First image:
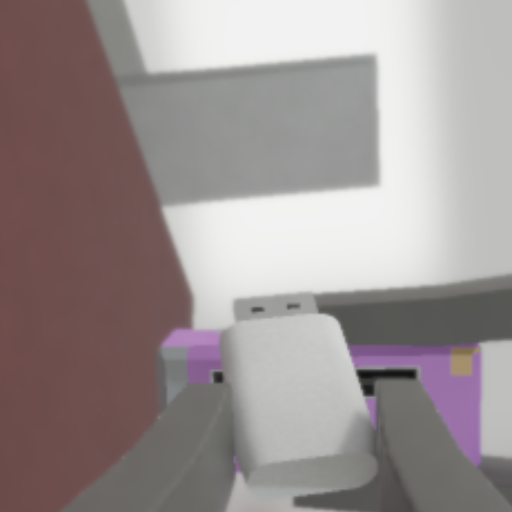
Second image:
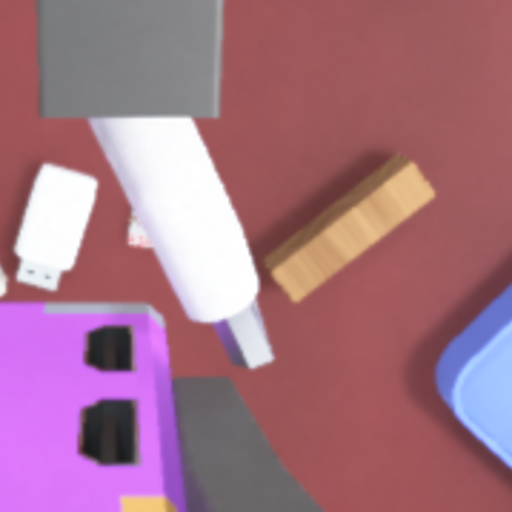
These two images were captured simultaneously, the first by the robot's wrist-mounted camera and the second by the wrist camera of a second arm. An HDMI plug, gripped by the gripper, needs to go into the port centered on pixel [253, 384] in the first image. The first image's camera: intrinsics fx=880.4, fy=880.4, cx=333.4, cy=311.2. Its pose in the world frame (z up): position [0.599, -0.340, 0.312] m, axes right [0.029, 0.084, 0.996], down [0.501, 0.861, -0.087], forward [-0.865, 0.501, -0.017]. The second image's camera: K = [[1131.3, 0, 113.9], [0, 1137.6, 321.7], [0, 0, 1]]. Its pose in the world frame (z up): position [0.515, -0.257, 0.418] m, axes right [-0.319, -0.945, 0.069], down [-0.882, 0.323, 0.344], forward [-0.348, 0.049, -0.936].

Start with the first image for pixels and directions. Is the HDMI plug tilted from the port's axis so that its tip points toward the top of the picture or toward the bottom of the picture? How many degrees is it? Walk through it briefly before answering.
Tip at (272, 304)
30 mm back along its center line: (300, 420)
If it were straight, that would be at (256, 344)
The difference has a component of 83.2 px toward the bottom of the picture
At about 6.6 px/mm, that's 83.2 / 6.6 = 12.6 mm
Its rear end leans asin(12.6 / 30) = 25° that way, so its tip points toward the top of the picture
Final answer: Up, 25°
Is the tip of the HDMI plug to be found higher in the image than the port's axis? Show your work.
Tip at (272, 304), port at (253, 384)
Gap along the axis ≈ 3.2 mm
Pushed straight in, it lands at (273, 300)
Its miss has a component of 84.0 px toward the top of the picture
Scale that way ≈ 5.36 px/mm
Offset = 84.0 / 5.36 = 15.7 mm
Final answer: Yes
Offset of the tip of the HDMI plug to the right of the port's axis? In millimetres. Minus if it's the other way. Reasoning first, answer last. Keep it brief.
Tip at (272, 304), port at (253, 384)
Gap along the axis ≈ 3.2 mm
Pushed straight in, it lands at (273, 300)
Its miss has a component of 21.6 px right
Scale that way ≈ 5.51 px/mm
Offset = 21.6 / 5.51 = 3.9 mm
Final answer: 3.9
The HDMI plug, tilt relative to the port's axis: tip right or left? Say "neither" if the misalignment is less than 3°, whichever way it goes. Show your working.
Tip at (272, 304)
30 mm back along its center line: (300, 420)
If it were straight, that would be at (256, 344)
The difference has a component of 41.1 px right
At about 6.84 px/mm, that's 41.1 / 6.84 = 6.0 mm
Its rear end leans asin(6.0 / 30) = 12° that way, so its tip points left
Final answer: Left
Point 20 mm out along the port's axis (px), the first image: (241, 419)
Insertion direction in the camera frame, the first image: [0.01, -0.20, 0.98]
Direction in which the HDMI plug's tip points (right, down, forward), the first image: [-0.19, -0.59, 0.78]
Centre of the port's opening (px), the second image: (109, 347)
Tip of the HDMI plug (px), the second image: (246, 335)
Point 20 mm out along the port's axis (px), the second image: (109, 181)
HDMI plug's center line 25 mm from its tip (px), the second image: (157, 149)
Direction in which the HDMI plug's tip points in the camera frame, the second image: [0.42, 0.77, 0.48]
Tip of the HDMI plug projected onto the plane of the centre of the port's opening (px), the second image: (245, 361)
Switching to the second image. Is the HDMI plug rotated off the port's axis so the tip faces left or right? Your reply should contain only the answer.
Right
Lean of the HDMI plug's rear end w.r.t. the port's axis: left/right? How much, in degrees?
Left, 24°
